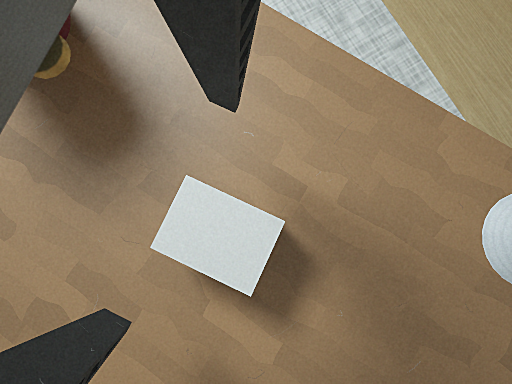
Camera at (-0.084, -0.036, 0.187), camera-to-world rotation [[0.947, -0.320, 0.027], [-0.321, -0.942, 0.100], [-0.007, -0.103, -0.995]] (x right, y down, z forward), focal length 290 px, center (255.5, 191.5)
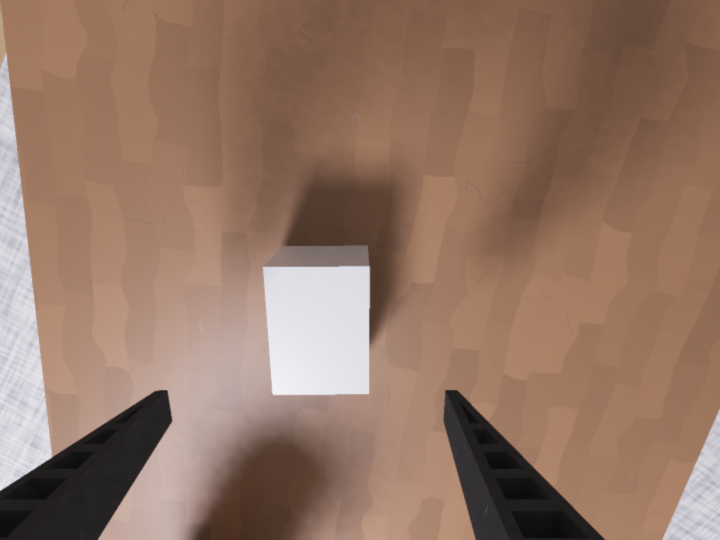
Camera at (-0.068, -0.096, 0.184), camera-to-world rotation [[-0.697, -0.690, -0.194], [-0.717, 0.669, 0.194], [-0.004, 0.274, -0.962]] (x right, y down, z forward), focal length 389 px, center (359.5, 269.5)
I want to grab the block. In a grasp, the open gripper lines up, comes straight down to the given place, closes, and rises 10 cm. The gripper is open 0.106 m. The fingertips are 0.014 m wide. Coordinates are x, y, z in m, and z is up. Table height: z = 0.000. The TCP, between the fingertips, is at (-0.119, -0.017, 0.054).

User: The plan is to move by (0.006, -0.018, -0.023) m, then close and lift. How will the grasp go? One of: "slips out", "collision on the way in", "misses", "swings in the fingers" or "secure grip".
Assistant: secure grip

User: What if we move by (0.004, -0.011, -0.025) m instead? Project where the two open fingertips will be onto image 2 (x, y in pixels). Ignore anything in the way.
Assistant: (206, 350) and (446, 350)

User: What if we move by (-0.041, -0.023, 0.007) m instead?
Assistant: (284, 448) and (564, 448)

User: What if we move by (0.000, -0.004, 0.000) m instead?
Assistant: (176, 399) and (452, 398)

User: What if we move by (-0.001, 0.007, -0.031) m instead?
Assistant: (194, 375) and (420, 374)

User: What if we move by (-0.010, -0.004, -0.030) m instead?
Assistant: (221, 374) and (450, 374)

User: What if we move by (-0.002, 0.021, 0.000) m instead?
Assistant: (140, 441) and (406, 441)

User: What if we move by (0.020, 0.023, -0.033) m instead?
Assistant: (139, 366) and (364, 365)
